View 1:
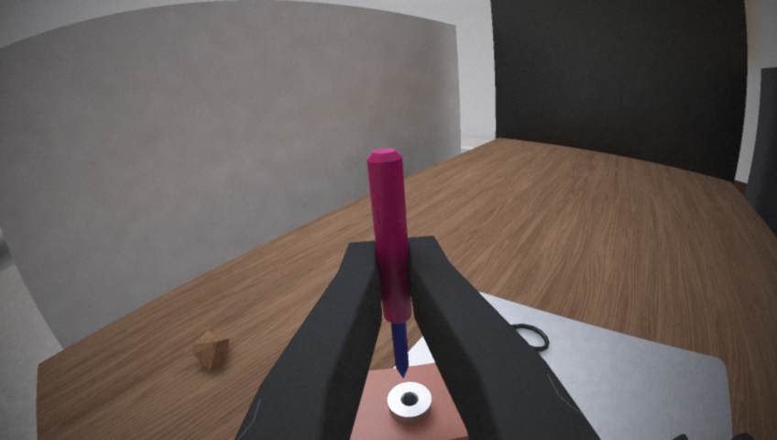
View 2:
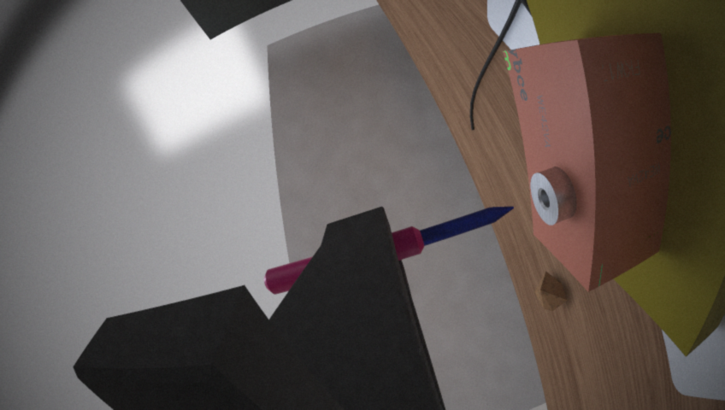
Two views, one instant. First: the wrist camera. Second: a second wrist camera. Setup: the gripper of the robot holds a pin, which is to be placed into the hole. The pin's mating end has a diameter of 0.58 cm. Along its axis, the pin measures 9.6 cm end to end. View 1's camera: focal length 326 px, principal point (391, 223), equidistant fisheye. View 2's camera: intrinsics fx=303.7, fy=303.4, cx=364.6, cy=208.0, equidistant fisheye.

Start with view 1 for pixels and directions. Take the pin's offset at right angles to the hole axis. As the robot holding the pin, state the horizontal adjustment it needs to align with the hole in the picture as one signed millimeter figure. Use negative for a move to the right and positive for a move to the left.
-2.0 mm
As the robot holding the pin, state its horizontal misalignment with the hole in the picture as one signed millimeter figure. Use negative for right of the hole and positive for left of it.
+2.0 mm
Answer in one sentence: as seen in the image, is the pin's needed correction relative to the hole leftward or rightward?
Its needed correction is rightward.
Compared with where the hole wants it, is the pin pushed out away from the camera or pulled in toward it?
Pushed out
